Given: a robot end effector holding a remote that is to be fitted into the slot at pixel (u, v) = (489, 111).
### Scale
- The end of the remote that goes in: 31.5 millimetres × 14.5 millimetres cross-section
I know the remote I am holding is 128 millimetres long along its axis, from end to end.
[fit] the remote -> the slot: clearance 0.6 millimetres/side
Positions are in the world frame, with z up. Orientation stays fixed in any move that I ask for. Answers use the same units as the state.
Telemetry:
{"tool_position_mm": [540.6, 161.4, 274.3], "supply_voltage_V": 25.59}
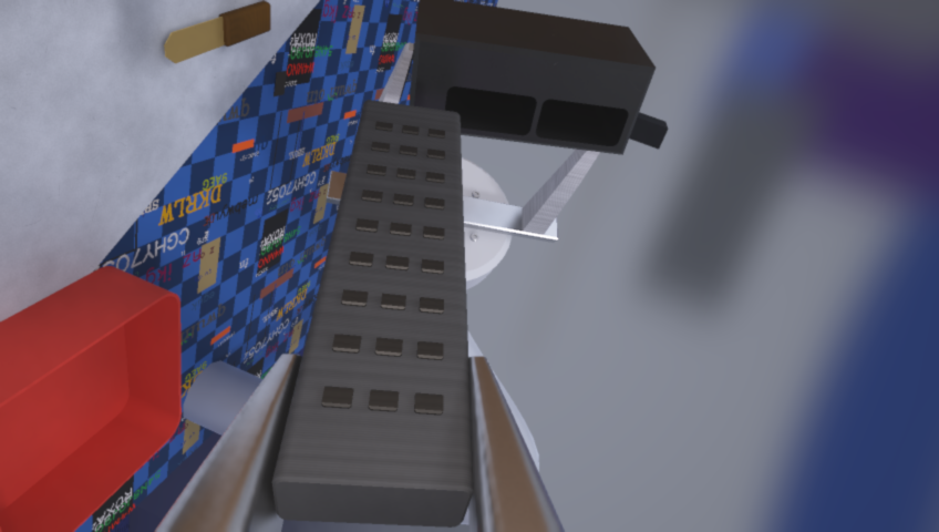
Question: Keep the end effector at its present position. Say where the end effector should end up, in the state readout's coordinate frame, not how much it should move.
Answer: [540.6, 161.4, 274.3]

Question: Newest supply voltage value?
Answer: 25.59 V
